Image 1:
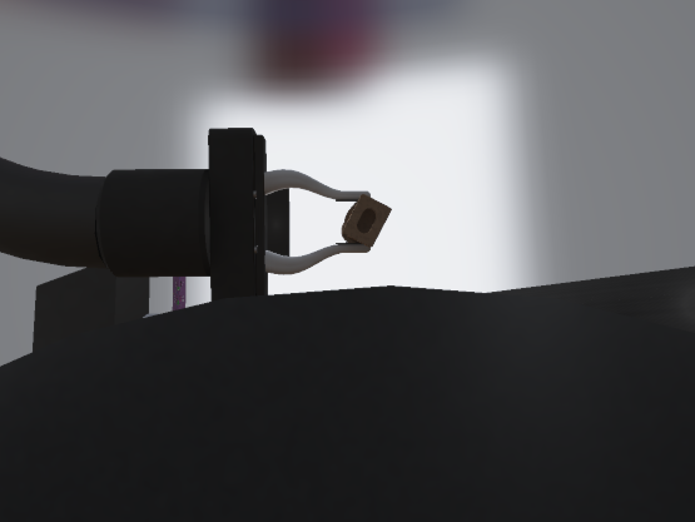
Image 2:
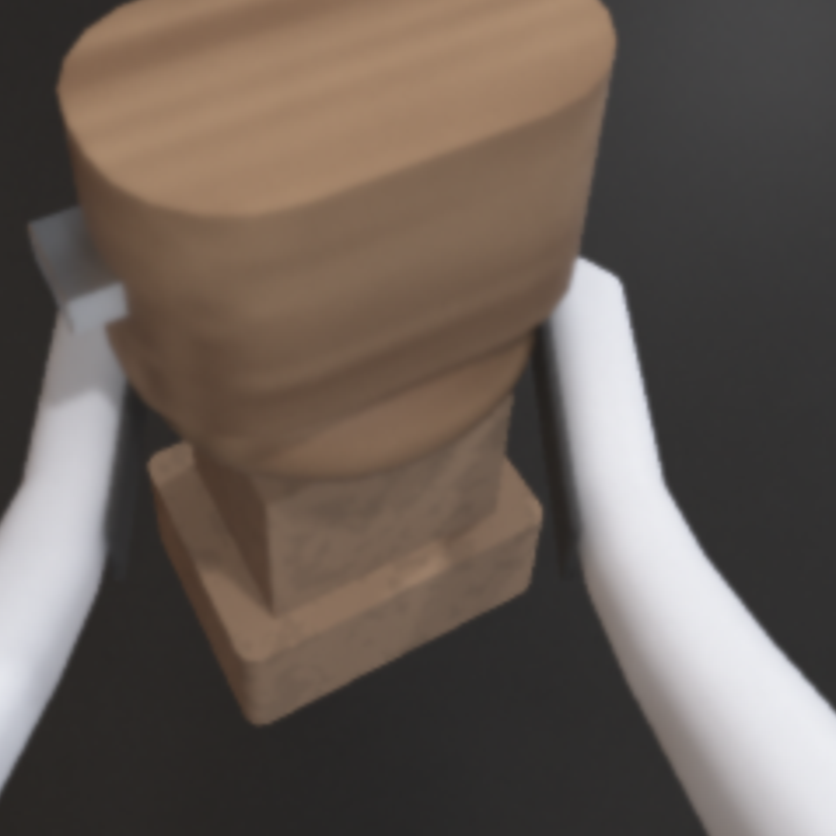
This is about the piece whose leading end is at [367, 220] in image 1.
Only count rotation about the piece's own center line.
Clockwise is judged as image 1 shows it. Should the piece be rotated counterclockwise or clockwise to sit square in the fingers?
counterclockwise
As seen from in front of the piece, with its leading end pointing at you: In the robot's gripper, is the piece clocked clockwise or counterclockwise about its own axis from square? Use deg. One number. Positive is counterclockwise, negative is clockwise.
-28
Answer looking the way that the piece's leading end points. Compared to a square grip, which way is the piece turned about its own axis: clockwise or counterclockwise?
counterclockwise
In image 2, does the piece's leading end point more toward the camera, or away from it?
away
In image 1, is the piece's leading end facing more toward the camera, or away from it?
toward
